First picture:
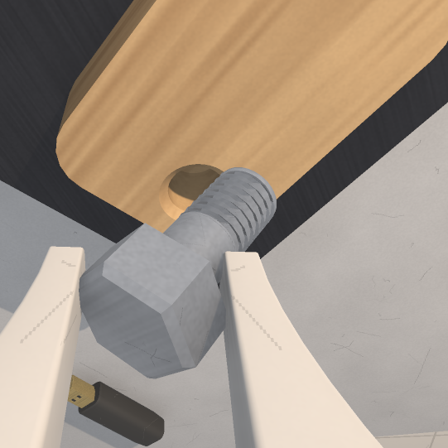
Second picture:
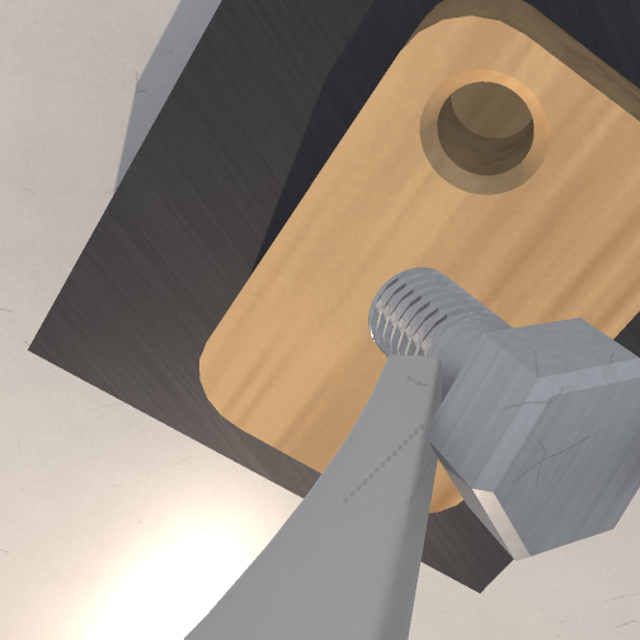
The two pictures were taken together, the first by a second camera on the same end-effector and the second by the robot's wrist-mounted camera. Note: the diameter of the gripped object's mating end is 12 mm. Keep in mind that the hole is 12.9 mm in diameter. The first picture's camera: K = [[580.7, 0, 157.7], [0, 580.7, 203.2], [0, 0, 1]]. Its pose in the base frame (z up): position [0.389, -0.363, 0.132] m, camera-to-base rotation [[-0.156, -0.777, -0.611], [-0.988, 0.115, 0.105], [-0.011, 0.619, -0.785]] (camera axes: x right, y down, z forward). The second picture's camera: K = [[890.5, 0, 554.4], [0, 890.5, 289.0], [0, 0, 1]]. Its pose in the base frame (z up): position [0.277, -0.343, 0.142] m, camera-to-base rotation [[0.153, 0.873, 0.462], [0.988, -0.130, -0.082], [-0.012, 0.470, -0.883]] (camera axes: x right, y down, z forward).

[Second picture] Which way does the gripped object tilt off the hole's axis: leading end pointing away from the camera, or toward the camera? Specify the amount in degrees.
Away, 13 degrees

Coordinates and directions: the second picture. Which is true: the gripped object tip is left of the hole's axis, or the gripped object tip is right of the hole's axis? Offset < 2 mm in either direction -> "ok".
Left

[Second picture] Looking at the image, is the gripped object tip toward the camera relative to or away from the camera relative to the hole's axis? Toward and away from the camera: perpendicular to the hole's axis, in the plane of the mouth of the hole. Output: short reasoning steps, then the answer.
The second picture: leading end at (412, 311), hole at (484, 134)
The first picture: leading end at (247, 194), hole at (197, 195)
Let g be the gap along the axis, d the offset away from the second picture's camera, and s the offset to the right in the second picture
s ≈ -2.4 mm
In the second picture it looks 22.4 mm out along the axis: 0.32 g + 0.95 d + 0.03 s = 22.4
In the first picture it looks 0.4 mm out along the axis: 0.61 g - 0.73 d - 0.31 s = 0.4
Solving: g = 19.8 mm, d = 17.0 mm
Answer: Away

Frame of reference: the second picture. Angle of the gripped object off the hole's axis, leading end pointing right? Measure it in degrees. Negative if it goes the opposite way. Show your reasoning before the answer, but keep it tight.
Leading end at (412, 311)
30 mm back along its center line: (549, 435)
If it were straight, that would be at (361, 476)
The difference has a component of 171.1 px right
At about 10.9 px/mm, that's 171.1 / 10.9 = 15.7 mm
Its back end leans asin(15.7 / 30) = 32° that way, so its leading end points left
Answer: -32
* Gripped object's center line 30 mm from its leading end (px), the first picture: (150, 302)
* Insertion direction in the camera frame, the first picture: [0.01, -0.62, 0.78]
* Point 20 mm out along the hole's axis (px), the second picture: (469, 191)
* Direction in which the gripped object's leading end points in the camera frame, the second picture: [-0.55, -0.37, 0.75]
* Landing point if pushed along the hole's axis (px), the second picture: (434, 241)
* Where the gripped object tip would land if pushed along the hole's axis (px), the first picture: (237, 135)

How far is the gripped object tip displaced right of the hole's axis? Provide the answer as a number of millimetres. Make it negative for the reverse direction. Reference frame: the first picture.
9.8

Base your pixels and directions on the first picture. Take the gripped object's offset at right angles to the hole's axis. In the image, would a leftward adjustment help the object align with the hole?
Yes
